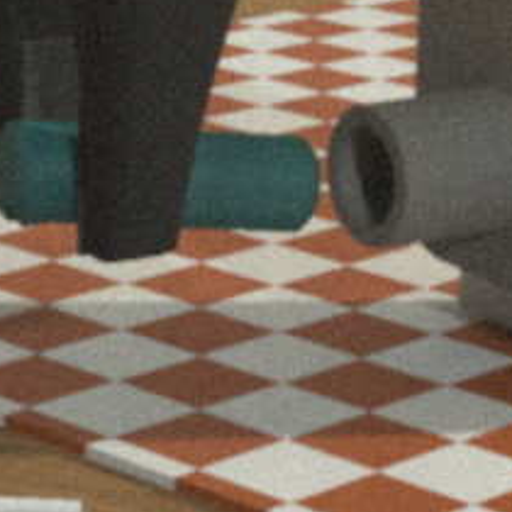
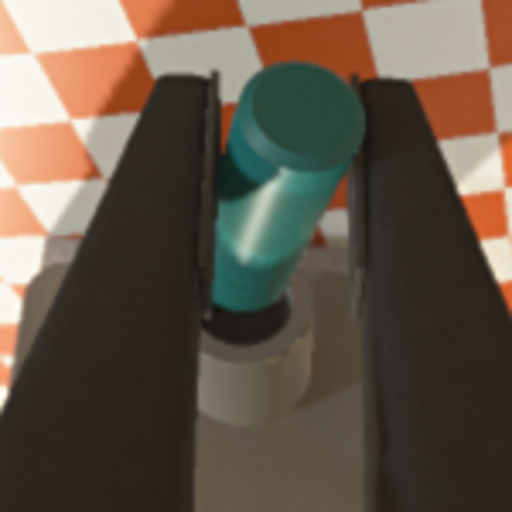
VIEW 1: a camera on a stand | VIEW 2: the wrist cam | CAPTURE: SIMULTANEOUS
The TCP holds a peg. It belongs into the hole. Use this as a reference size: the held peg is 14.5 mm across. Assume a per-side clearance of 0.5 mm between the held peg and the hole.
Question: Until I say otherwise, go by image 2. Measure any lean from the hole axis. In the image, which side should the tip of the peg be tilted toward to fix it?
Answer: Right
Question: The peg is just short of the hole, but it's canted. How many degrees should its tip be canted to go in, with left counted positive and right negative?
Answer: -9°
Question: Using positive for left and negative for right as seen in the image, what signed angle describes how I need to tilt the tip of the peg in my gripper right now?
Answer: -9°
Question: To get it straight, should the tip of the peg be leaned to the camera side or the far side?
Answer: Lean it 8° to the camera side.
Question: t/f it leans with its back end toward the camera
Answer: true
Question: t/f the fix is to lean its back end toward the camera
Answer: false
